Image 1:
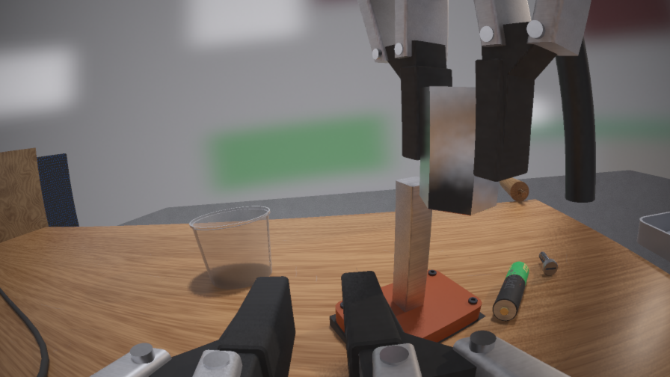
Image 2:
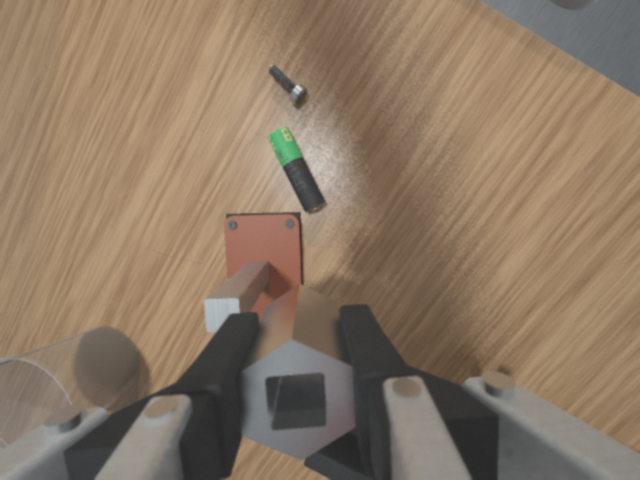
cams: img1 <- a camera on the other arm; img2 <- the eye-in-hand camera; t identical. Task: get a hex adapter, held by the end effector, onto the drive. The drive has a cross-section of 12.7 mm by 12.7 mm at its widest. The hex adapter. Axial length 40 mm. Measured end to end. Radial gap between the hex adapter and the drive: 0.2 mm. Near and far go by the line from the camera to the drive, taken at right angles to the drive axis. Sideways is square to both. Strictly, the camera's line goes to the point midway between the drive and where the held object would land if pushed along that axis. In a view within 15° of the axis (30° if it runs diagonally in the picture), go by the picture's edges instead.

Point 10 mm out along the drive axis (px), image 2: (212, 327)
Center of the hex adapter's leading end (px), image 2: (302, 321)
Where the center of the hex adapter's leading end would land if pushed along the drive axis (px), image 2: (302, 321)
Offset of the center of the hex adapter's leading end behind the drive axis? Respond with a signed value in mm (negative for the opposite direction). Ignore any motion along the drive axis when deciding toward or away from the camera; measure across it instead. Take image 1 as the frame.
-24
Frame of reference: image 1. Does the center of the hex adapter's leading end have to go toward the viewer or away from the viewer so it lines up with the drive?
Away
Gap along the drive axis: 0 mm
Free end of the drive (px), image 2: (222, 315)
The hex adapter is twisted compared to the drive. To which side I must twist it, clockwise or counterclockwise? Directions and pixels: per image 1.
Clockwise
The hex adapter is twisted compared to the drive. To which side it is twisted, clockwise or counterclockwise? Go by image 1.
Counterclockwise
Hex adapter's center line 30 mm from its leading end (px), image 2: (298, 373)
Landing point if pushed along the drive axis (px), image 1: (456, 201)
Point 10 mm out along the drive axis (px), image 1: (415, 159)
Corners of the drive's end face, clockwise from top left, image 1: (394, 180), (416, 176), (434, 182), (412, 186)
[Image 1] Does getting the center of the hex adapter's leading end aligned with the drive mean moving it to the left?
Yes
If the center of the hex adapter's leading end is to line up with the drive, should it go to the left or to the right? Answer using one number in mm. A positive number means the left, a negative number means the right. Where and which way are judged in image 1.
17
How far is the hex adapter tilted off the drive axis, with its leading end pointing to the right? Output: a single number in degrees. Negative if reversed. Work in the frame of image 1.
0
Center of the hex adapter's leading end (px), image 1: (456, 200)
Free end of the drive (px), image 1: (414, 181)
